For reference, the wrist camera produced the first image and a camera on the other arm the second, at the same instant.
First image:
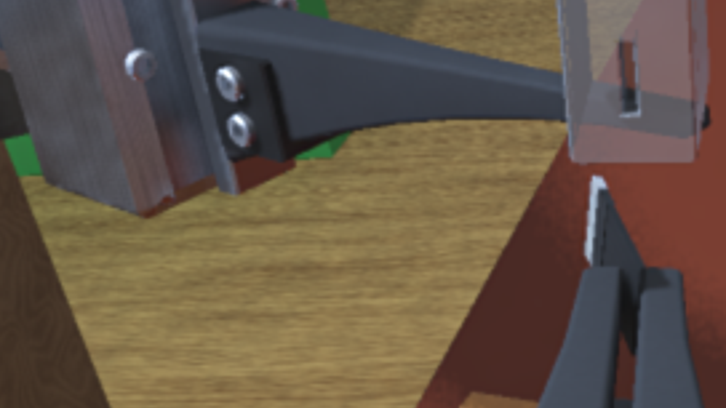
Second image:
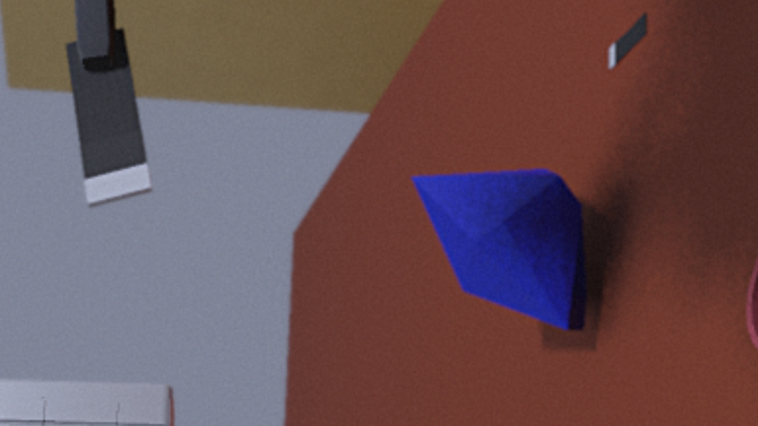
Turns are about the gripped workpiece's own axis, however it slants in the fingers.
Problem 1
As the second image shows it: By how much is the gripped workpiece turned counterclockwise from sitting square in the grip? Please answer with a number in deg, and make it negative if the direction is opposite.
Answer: 5
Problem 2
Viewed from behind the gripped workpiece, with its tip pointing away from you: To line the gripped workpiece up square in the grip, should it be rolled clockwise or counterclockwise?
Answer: Counterclockwise
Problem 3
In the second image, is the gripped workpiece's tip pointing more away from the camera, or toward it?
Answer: Toward
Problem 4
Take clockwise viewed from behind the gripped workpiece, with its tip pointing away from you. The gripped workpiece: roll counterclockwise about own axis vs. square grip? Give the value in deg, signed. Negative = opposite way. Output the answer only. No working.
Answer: -5
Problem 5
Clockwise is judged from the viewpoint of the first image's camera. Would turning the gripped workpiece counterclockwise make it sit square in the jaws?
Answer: Yes
